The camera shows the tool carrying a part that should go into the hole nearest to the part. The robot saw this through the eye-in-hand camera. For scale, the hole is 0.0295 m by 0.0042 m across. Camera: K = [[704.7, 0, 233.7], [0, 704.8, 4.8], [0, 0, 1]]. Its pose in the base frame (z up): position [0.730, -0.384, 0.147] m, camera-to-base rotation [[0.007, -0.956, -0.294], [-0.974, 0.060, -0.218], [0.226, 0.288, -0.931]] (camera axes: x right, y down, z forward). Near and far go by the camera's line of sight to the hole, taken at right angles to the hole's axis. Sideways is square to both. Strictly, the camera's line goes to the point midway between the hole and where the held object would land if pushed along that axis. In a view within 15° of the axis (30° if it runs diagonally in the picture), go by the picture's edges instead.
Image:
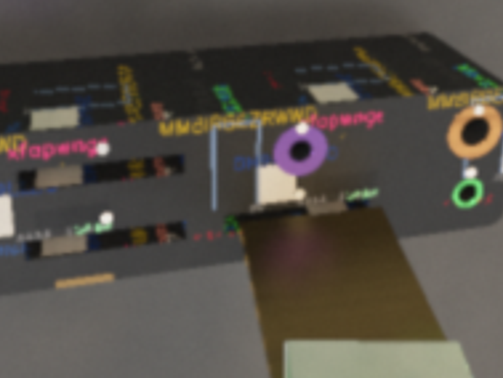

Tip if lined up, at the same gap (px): x=300, y=220
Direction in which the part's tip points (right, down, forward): [-0.14, -0.41, 0.90]
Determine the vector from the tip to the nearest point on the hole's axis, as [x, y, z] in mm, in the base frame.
[0.1, 2.2, 0.0]
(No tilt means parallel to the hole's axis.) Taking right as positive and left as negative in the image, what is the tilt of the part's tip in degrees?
8°
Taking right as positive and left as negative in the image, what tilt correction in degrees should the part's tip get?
-8°
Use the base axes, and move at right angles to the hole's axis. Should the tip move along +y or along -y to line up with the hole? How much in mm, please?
2.2 mm +y
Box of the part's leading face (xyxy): [239, 205, 381, 233]
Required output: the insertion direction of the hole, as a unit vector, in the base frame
[0.00, 0.00, -1.00]
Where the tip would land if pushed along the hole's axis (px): x=308, y=214
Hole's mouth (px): x=298, y=215
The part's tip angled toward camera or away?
toward
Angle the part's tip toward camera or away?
away
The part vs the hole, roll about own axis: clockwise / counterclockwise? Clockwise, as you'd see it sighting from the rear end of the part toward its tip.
Counterclockwise
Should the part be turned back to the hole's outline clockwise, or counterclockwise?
clockwise
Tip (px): x=311, y=219
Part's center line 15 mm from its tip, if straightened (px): x=339, y=268
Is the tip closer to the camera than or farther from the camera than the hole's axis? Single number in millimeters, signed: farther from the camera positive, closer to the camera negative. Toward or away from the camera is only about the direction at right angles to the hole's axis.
1.1
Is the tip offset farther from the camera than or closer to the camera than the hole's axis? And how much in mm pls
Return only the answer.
1.1 mm farther
